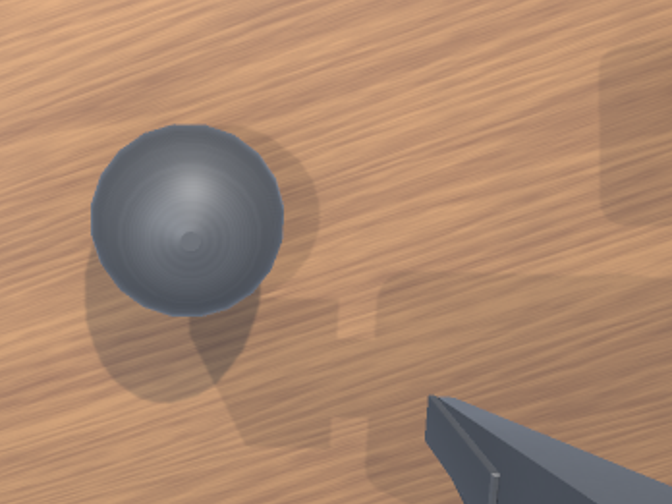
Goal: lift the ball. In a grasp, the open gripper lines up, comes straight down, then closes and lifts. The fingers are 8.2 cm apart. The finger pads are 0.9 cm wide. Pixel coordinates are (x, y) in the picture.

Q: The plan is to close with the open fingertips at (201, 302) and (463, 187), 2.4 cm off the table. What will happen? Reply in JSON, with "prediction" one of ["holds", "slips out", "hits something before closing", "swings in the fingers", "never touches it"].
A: {"prediction": "hits something before closing"}
